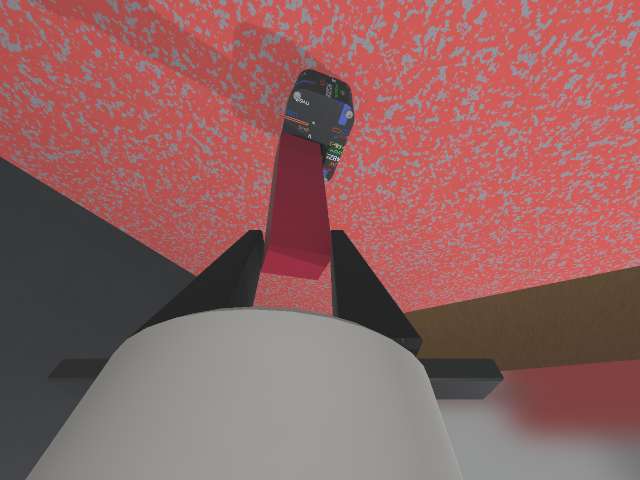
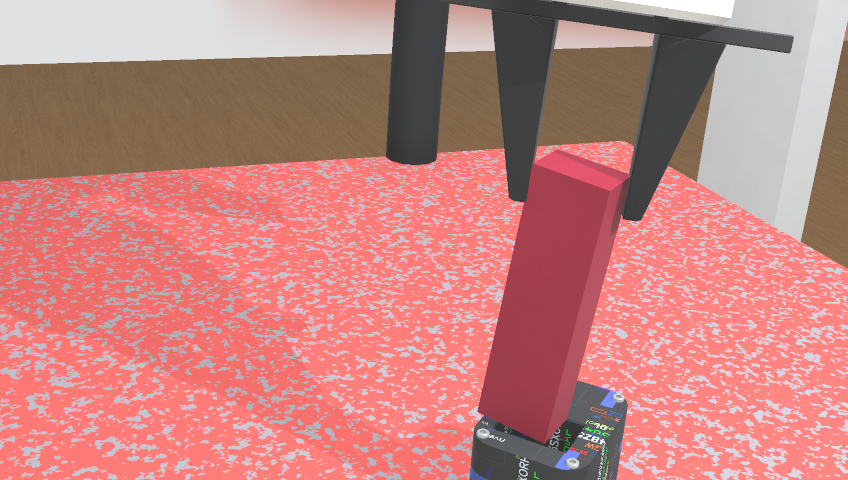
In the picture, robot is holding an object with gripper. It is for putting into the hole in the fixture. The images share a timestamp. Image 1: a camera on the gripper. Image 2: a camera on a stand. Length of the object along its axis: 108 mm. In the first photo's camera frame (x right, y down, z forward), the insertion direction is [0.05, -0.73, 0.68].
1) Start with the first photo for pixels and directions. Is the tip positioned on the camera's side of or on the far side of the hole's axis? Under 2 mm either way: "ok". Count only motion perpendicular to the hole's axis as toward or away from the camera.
ok
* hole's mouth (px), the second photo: x=539, y=426
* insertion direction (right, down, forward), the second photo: [-0.06, 0.92, 0.39]
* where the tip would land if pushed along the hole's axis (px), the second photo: x=521, y=419
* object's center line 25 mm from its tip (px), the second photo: x=535, y=363
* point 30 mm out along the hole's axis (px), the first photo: x=303, y=174
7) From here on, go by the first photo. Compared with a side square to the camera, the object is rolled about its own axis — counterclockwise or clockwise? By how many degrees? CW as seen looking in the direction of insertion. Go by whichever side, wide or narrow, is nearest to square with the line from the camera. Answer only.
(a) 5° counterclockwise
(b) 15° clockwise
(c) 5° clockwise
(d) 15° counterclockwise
b
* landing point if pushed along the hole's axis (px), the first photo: x=297, y=149
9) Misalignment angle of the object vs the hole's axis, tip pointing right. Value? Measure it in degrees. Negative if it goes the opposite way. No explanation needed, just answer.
-7
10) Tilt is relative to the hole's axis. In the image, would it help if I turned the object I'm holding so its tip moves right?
Yes
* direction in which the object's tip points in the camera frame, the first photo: [-0.06, -0.75, 0.66]
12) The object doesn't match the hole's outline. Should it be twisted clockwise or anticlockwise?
anticlockwise
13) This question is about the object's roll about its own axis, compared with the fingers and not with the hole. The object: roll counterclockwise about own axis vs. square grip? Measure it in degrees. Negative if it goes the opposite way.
-20
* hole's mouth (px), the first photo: x=306, y=153
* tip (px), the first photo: x=297, y=151
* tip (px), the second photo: x=522, y=415
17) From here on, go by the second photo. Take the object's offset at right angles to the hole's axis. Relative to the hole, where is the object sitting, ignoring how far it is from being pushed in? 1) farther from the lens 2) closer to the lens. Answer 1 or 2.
1
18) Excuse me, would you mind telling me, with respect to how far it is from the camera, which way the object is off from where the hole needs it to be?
Too far from the camera
